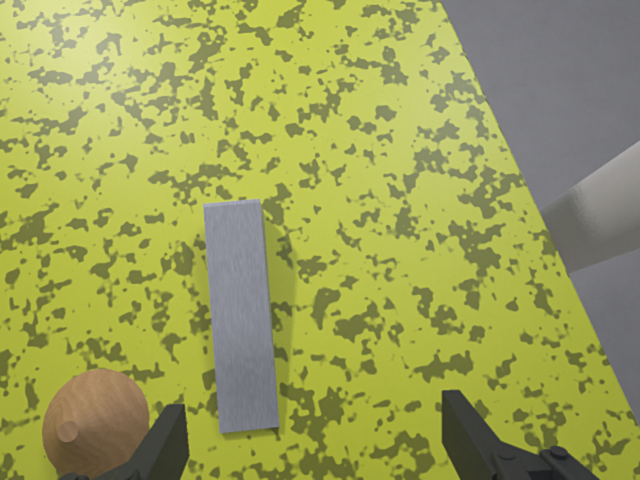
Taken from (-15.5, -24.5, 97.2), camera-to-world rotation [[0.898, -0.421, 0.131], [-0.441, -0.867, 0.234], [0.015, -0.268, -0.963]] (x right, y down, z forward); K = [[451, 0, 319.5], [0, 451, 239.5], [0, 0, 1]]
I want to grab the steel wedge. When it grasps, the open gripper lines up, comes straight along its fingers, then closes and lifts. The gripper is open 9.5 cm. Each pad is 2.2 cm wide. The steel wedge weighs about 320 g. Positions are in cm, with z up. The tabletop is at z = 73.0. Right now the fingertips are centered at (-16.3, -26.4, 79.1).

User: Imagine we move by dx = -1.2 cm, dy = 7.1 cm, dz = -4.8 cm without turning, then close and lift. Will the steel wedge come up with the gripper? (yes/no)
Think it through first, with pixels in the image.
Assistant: Open fingertips: (138, 293) and (325, 284)
Their height above the table: 1.3 cm
Way in: clear.
The fingers overlap it by 0.5 cm from their tips.
Width at the pads: 2.9 cm
Once gripped, the pads press on it head-on.
Weight: about 320 g
Center of mass: (240, 286)
The pads can hold that.
Answer: yes

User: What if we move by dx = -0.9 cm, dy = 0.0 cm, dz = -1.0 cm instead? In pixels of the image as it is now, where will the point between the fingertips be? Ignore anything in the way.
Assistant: (295, 431)

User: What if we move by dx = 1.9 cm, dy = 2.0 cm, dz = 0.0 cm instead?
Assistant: (337, 349)

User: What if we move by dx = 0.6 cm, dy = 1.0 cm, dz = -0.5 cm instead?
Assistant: (318, 390)

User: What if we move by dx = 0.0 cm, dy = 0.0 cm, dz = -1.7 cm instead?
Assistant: (315, 418)

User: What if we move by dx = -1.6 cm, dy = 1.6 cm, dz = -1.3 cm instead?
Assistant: (262, 400)

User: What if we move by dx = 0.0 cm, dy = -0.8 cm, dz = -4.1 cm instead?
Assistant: (322, 429)

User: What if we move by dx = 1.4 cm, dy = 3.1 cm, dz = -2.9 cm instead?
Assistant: (313, 336)
